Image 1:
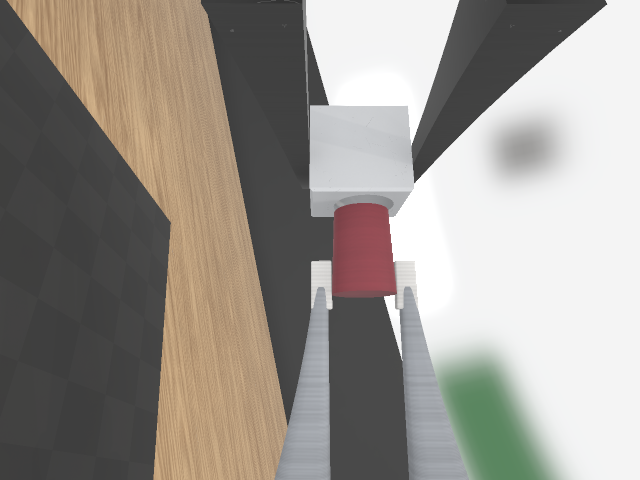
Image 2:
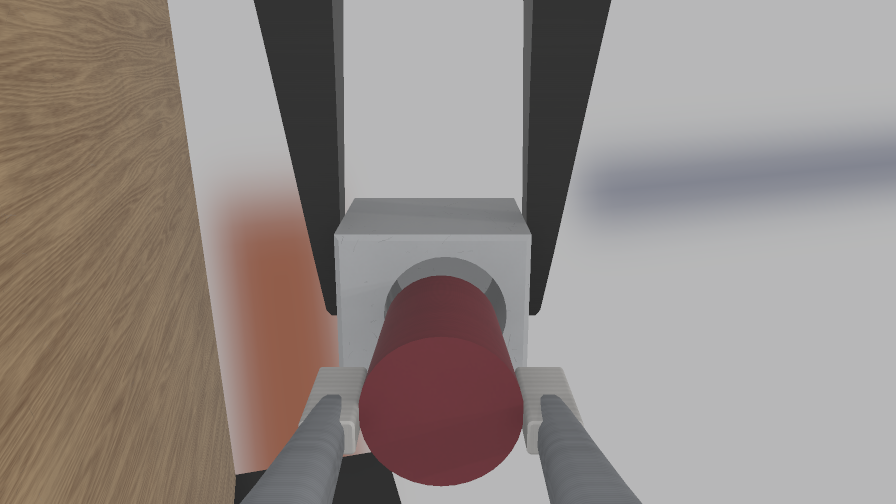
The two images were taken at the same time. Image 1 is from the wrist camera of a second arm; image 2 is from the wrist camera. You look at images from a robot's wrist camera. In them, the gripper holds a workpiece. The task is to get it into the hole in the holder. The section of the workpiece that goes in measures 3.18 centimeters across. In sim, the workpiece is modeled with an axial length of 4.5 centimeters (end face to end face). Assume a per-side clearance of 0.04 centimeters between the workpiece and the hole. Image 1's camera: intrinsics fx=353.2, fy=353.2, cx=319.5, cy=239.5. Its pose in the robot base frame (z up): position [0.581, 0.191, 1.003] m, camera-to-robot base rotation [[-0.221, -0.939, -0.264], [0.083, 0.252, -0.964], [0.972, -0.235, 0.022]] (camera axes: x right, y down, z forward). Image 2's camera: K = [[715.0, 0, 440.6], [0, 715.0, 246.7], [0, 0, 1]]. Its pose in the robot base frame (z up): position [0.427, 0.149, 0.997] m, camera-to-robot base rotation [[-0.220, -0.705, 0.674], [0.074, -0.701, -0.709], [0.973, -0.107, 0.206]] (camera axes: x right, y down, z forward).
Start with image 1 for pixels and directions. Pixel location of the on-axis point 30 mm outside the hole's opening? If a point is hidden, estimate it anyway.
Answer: (365, 259)

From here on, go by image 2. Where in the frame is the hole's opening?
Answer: (445, 315)

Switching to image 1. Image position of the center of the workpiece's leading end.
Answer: (360, 212)

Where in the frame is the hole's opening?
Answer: (363, 206)

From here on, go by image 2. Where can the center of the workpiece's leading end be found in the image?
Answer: (441, 329)

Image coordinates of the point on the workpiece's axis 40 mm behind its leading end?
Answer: (441, 401)

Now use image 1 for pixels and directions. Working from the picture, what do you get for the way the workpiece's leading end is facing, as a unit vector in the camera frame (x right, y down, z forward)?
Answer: [-0.01, -0.97, 0.26]

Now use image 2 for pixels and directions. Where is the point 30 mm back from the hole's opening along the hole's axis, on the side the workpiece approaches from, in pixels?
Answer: (446, 363)

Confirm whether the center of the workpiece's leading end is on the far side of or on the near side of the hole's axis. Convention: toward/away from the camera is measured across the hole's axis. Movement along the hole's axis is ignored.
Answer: far side

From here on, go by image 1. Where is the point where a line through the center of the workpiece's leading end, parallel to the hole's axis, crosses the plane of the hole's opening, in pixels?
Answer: (360, 207)

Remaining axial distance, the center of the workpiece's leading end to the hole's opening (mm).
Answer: 2.8 mm

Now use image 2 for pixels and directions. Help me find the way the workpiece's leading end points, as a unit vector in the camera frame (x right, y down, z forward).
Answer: [0.00, -0.27, 0.96]

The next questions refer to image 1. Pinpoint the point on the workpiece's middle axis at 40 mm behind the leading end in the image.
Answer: (363, 284)

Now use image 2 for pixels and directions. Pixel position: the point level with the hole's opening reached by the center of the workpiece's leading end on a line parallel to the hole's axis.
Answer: (441, 325)

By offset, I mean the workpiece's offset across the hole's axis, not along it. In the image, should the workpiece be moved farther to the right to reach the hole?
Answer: Yes

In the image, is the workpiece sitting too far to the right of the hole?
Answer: No
